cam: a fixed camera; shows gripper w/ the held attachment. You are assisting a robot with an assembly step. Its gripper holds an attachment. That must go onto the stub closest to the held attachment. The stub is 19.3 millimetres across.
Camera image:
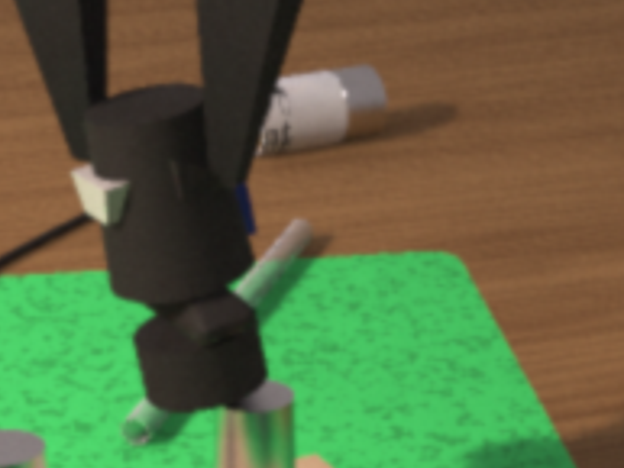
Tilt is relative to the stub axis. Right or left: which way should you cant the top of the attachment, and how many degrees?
Right, 10 degrees
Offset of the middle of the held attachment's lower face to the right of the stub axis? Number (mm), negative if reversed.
-11
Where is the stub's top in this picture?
(253, 395)
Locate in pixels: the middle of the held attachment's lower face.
(207, 384)
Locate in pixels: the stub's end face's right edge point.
(294, 394)
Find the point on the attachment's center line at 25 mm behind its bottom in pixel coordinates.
(185, 286)
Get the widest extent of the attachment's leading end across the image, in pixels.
125 px
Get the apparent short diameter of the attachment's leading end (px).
50 px
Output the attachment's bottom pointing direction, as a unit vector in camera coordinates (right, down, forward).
[0.16, 0.89, 0.42]
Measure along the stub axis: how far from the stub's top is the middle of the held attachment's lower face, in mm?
3 mm
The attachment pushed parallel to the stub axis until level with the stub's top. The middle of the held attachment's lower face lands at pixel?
(207, 398)
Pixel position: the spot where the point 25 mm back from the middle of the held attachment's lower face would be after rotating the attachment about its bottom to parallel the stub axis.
(204, 284)
